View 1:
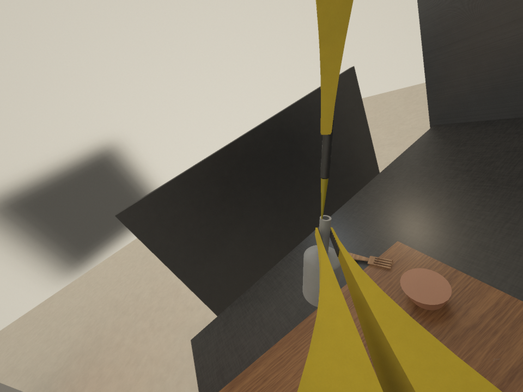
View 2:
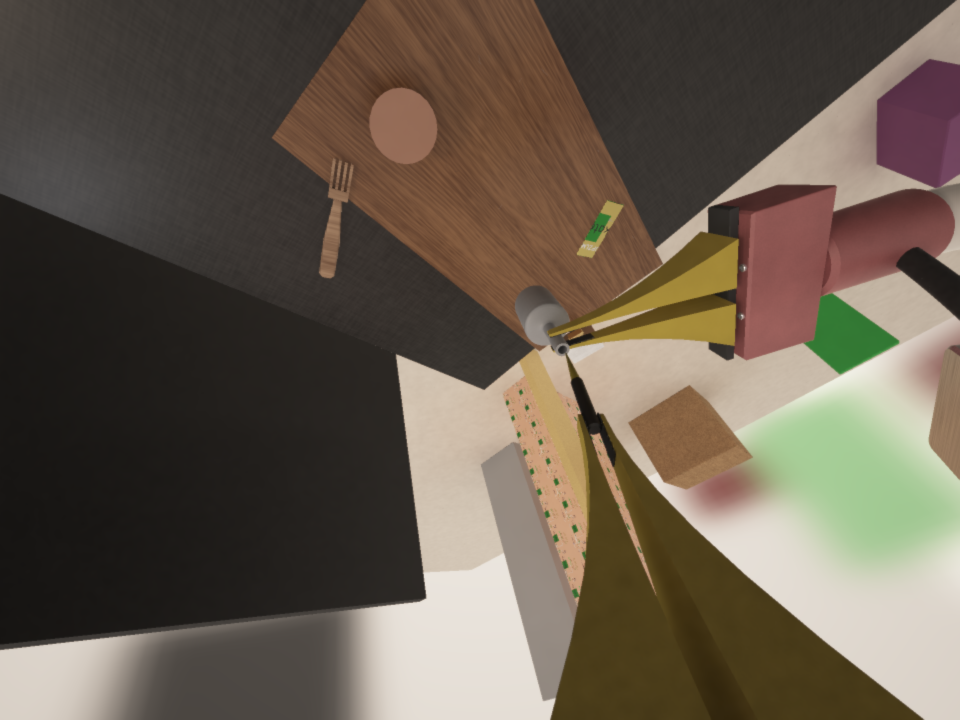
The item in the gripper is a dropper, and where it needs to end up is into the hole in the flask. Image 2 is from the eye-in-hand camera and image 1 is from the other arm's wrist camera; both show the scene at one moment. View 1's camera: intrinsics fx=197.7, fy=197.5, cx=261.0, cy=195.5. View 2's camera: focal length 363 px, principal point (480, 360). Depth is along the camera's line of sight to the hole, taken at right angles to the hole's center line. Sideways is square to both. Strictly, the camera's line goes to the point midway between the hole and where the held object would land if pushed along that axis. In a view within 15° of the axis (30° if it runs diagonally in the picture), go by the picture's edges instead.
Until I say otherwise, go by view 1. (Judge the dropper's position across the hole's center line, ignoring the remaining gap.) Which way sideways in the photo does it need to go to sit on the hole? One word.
right

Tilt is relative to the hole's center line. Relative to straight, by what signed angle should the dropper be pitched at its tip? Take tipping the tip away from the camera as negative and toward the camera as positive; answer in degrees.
-6°

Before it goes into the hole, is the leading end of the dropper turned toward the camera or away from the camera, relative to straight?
toward

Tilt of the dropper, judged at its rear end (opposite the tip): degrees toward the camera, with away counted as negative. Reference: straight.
-6°

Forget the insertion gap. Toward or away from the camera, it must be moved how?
Away from the camera

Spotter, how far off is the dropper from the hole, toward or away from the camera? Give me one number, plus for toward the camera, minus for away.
+2.5 mm
